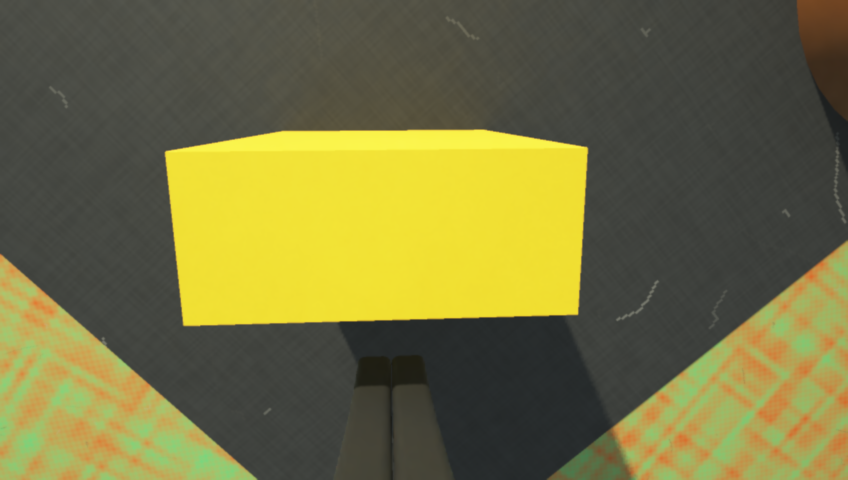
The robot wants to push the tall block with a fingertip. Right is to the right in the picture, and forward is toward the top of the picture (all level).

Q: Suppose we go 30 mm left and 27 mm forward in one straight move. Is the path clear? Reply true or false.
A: false
